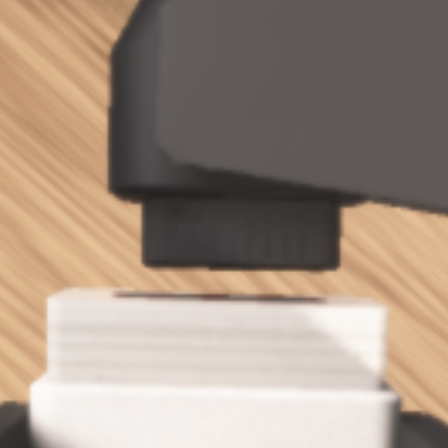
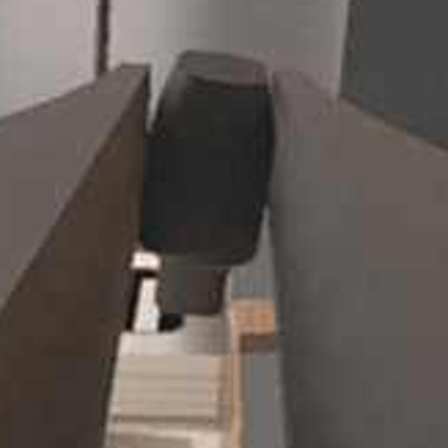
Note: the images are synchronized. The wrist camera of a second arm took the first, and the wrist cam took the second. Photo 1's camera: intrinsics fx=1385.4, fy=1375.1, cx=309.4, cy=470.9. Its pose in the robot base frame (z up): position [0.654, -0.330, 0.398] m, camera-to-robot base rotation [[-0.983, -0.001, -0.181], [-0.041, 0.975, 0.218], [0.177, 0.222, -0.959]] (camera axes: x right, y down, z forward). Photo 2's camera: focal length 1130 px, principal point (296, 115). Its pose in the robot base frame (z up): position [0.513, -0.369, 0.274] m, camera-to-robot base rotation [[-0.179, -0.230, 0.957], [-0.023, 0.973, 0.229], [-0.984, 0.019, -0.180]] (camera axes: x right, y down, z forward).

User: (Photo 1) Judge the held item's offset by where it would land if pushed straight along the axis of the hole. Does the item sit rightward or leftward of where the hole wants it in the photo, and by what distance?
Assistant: Rightward, 2.0 mm

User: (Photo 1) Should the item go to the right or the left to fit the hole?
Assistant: It should go to the left.

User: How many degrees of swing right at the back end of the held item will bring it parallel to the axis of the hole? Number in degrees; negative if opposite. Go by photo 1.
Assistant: +1

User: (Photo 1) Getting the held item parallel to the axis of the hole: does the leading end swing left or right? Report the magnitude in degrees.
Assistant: Left, 1°

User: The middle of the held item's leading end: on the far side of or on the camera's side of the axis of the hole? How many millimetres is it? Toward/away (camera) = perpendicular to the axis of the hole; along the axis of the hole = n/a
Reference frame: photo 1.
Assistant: Far side, 4.7 mm

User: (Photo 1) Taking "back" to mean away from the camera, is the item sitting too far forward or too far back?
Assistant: too far back

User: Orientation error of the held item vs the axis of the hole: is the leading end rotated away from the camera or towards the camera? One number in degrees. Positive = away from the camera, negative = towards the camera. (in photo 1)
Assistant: -6

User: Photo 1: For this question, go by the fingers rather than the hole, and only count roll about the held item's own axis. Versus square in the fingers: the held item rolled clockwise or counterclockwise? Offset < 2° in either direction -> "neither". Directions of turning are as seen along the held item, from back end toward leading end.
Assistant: neither

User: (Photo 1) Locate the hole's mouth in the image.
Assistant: (220, 297)

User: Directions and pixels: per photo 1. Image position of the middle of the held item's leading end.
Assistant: (241, 268)

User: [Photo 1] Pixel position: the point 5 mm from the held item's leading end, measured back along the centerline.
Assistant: (241, 216)

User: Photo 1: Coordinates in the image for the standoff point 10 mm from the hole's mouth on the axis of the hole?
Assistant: (222, 190)

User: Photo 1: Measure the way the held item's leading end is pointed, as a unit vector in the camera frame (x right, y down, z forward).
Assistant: [-0.01, 1.00, 0.08]

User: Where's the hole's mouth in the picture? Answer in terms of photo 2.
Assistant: (149, 298)

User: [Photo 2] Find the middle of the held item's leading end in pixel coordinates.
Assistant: (189, 284)

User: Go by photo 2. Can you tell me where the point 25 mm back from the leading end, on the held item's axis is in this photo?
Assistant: (221, 74)

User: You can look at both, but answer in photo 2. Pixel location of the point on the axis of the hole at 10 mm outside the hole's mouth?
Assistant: (152, 217)

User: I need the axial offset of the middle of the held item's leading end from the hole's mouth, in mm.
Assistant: 2.7 mm

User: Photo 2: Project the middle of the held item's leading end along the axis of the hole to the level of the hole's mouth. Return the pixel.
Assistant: (188, 306)

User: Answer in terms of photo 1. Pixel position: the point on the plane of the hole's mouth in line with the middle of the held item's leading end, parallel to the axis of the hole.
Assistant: (240, 295)
